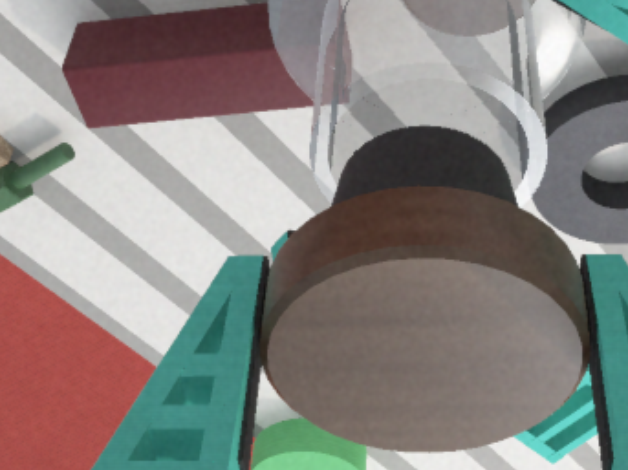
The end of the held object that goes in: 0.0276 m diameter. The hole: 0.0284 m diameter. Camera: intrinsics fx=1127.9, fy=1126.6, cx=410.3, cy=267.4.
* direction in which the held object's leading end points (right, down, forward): [0.01, -0.73, 0.68]
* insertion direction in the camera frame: [0.01, -0.74, 0.68]
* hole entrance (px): (428, 158)
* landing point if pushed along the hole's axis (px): (424, 146)
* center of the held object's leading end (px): (424, 191)
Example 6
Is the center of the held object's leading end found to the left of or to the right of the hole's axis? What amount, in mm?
left, 0.5 mm
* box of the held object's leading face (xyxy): [339, 125, 510, 250]
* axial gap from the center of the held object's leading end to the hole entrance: 9.1 mm
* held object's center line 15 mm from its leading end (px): (424, 273)
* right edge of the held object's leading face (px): (510, 191)
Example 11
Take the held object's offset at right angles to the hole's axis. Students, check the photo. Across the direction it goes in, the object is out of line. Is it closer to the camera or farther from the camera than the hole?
Closer
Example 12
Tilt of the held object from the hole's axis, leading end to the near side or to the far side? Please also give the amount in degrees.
0°
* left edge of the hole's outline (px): (328, 159)
